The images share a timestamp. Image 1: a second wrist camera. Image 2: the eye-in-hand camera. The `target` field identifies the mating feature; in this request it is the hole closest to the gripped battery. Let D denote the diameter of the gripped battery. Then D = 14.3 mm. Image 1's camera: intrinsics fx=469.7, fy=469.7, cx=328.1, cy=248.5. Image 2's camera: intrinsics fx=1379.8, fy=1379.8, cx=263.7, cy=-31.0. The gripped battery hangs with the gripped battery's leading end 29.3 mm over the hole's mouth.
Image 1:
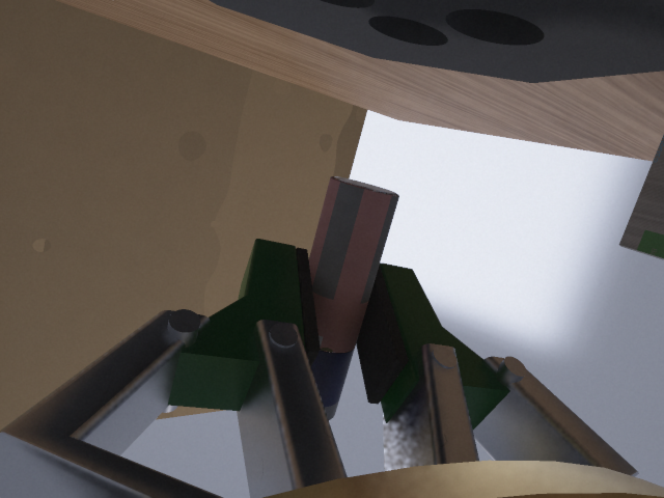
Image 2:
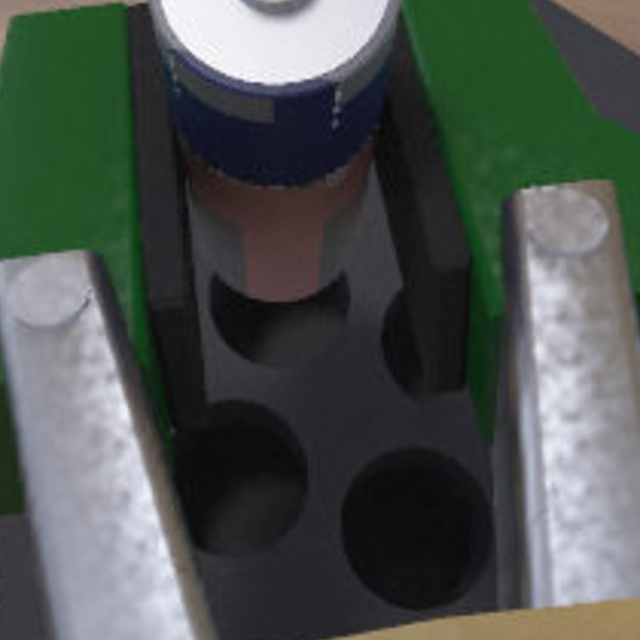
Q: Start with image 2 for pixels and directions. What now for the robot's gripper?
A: It's lined up and straight, so push it straight in.
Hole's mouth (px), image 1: [407, 31]
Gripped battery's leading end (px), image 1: [365, 184]
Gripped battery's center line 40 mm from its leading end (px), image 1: [315, 364]
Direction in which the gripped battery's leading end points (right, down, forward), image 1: [0.25, -0.94, -0.21]
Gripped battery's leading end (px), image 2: [278, 221]
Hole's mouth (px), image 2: [279, 295]
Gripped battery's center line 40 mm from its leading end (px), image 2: [275, 45]
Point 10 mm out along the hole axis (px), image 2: [278, 273]
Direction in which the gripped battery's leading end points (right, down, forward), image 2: [0.01, 0.44, 0.90]
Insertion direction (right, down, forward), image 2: [0.01, 0.44, 0.90]
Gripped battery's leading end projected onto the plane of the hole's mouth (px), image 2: [279, 296]
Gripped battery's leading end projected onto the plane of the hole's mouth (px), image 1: [408, 31]
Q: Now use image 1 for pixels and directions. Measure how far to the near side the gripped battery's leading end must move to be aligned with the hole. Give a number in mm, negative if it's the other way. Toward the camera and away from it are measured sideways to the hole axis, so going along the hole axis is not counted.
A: 0
